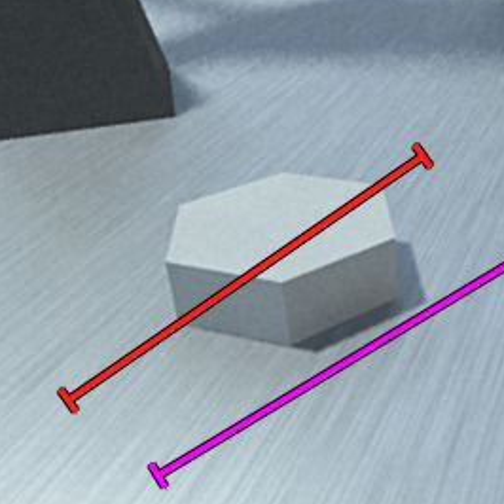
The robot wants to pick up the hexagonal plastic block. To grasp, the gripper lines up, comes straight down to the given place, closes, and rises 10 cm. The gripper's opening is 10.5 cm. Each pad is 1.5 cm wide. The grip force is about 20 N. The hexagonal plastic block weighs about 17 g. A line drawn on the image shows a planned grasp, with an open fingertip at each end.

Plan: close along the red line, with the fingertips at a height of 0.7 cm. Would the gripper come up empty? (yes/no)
no
